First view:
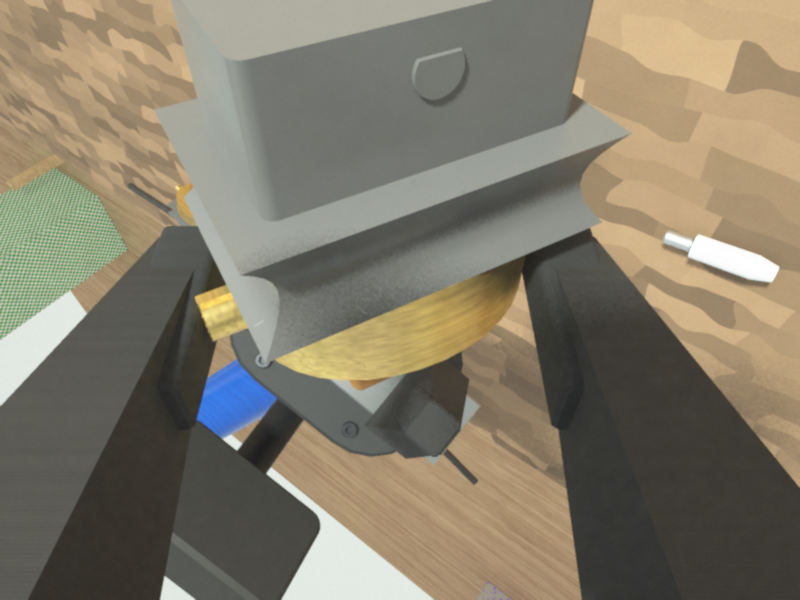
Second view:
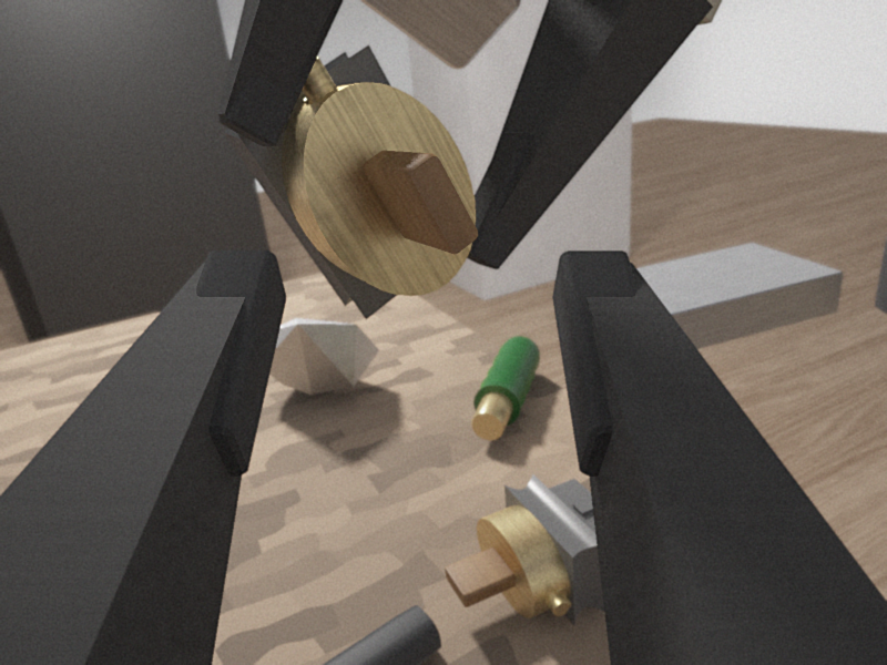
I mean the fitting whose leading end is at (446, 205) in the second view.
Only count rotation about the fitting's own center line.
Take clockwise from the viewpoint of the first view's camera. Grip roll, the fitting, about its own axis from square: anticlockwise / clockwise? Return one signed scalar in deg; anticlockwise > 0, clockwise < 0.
+29
